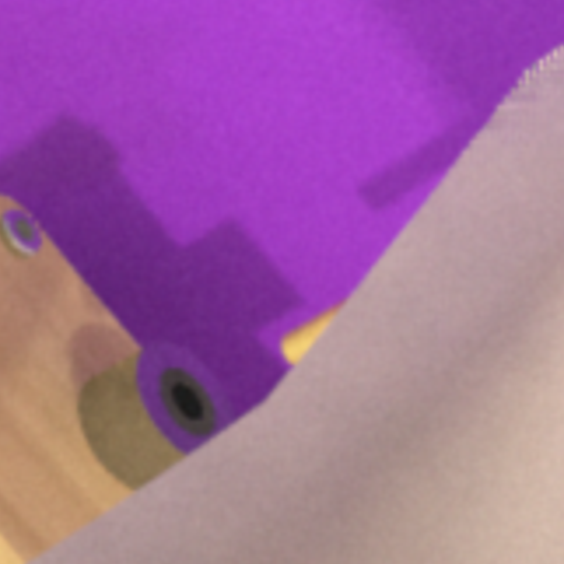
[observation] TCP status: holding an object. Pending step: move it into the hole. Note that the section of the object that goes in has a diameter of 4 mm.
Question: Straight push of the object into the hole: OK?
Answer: No. Move the object 0.9 mm toward the top of the picture and 2.3 mm to the far side. Then slide it straight in.

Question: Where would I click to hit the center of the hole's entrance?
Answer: [187, 401]

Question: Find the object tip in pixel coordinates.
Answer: [291, 353]

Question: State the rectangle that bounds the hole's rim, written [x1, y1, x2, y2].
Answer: [171, 382, 203, 421]

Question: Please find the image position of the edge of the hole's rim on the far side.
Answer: [198, 396]

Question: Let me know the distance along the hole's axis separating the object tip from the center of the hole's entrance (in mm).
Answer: 15.8

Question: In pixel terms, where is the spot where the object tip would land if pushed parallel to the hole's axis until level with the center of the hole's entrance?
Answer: [180, 414]
